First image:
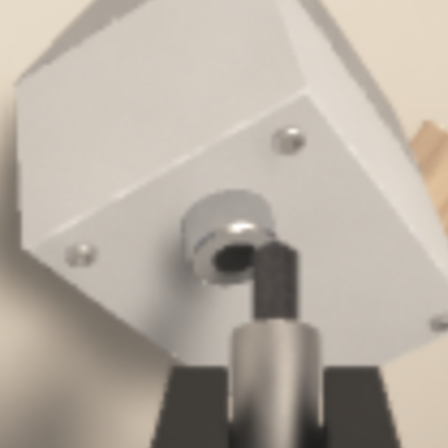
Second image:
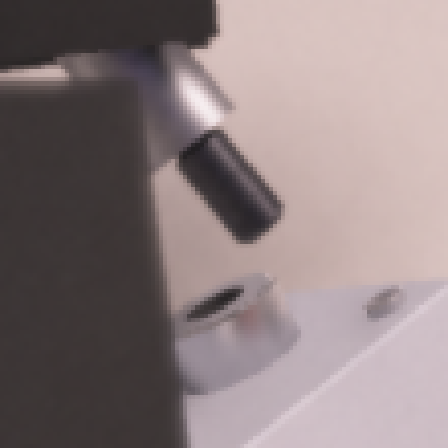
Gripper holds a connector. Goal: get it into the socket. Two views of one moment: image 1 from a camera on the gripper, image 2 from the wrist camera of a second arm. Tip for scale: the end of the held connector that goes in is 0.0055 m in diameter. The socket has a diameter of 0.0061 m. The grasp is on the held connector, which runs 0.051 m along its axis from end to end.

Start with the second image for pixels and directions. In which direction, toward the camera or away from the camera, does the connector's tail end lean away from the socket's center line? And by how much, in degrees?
Away, 11.5°

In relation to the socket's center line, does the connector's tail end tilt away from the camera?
Yes

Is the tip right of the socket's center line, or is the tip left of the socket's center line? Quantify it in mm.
Right, 7 mm

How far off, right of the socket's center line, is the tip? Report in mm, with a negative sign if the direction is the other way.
7

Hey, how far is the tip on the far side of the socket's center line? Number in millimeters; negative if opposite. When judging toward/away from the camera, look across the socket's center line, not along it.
-4

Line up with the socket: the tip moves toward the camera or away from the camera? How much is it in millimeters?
Away, 4 mm

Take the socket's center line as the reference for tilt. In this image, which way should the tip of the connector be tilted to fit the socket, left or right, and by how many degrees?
Left, 13.0 degrees

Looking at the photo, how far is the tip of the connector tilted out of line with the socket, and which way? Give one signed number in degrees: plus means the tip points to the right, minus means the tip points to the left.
13.0°
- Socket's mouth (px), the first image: [235, 258]
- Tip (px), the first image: [275, 248]
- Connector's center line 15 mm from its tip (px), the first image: [275, 369]
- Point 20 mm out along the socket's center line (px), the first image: [268, 393]
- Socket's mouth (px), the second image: [215, 303]
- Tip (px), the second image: [266, 231]
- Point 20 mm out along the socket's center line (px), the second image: [126, 119]
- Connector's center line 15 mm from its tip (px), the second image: [166, 109]
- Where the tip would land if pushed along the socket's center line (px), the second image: [289, 277]
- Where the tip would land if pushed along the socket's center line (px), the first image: [267, 217]
